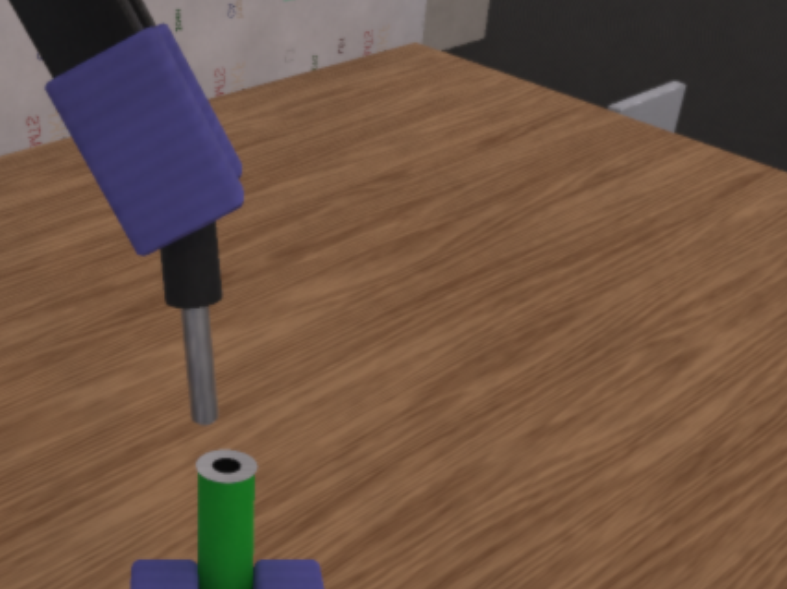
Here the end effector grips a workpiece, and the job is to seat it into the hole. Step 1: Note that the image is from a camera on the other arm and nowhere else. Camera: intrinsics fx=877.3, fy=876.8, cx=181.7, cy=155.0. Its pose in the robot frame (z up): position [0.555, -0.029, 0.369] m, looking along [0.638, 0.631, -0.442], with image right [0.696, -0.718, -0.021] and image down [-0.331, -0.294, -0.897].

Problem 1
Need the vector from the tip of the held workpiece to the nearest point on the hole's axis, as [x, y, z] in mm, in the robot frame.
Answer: [3.3, -1.2, -0.5]

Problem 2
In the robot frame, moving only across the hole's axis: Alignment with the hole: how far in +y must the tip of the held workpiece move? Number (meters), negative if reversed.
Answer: -0.0012

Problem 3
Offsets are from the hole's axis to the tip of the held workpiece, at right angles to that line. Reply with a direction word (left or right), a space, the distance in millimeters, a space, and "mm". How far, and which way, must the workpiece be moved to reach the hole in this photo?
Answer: right 3.1 mm

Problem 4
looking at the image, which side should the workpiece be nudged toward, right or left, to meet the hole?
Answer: right

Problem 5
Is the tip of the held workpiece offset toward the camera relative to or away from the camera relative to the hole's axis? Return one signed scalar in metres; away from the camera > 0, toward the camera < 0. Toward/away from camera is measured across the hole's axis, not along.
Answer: -0.0018

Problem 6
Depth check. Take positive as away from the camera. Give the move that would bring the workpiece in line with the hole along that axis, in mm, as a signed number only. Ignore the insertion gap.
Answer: +1.8

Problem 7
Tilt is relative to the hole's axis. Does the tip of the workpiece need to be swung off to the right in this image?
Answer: No.

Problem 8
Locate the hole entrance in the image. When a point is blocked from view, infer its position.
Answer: [226, 465]

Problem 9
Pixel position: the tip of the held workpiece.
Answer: [205, 420]

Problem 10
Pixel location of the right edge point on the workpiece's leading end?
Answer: [215, 420]

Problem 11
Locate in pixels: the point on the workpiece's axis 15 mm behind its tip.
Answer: [195, 319]

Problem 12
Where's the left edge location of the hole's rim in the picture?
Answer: [211, 465]

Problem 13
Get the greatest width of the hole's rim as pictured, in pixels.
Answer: 29 px

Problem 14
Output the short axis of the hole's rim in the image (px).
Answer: 16 px

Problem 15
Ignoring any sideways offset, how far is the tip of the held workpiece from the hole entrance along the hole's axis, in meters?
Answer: 0.0079 m

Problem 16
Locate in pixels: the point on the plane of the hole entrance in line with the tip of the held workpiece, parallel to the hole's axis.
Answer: [205, 471]

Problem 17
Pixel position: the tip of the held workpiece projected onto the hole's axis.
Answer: [227, 415]
